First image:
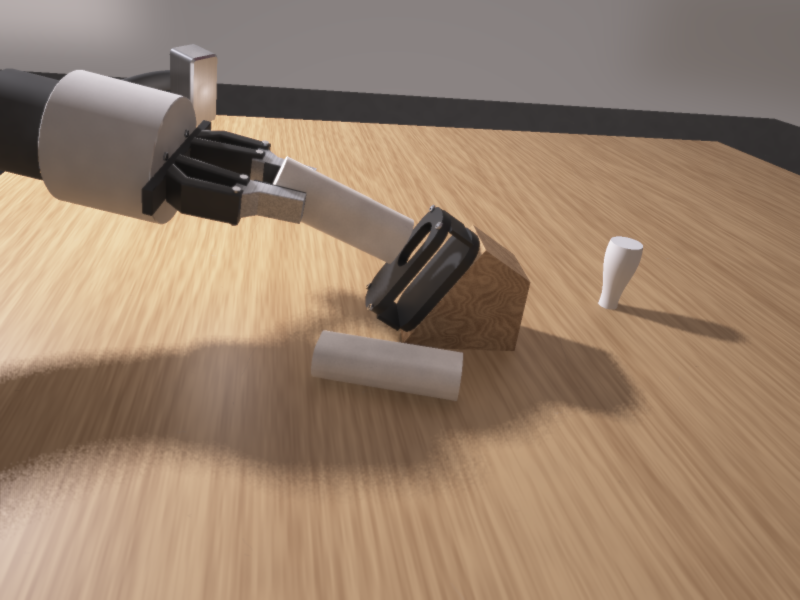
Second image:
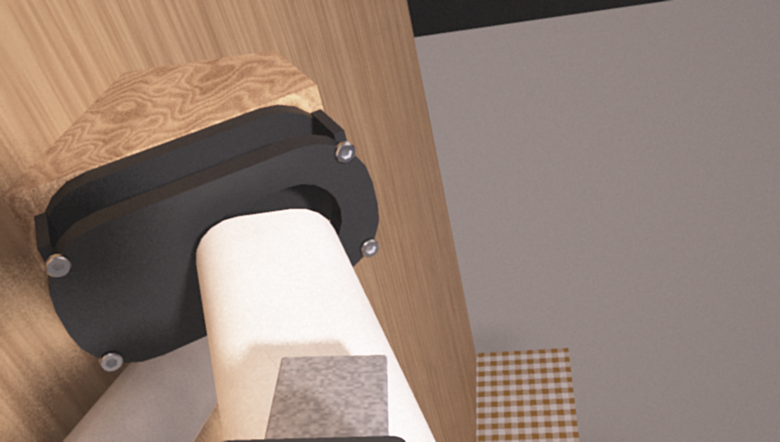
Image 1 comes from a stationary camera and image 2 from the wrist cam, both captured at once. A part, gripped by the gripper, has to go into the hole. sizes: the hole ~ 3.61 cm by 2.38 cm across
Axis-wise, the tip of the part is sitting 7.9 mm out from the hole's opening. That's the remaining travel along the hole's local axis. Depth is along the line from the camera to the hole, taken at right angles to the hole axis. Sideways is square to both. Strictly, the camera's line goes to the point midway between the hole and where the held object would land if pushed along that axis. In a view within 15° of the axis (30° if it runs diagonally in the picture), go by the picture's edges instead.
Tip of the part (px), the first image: (400, 241)
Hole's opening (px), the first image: (414, 244)
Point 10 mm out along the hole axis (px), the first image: (402, 236)
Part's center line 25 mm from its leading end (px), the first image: (367, 225)
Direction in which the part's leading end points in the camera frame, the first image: [0.87, 0.40, 0.30]
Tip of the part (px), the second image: (268, 252)
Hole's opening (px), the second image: (277, 235)
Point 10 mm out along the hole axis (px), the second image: (289, 254)
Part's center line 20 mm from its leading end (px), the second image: (283, 299)
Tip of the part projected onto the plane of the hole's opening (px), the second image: (259, 237)
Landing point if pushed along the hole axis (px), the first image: (410, 248)
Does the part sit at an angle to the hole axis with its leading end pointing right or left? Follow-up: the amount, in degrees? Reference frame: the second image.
8° right
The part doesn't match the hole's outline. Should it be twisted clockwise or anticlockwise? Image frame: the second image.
anticlockwise
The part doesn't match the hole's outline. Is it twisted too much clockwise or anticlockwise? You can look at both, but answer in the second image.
clockwise
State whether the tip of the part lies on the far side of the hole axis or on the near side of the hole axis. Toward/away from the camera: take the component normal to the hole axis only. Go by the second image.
Near side
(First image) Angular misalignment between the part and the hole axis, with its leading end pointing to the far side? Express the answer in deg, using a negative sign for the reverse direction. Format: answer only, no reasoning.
-2
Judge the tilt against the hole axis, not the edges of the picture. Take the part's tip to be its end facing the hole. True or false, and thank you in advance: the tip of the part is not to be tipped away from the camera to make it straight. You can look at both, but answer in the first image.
False
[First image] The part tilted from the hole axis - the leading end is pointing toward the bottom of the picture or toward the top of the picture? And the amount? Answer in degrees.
8° up
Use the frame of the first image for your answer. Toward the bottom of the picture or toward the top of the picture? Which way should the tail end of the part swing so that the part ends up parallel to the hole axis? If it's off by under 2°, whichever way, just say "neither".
Up
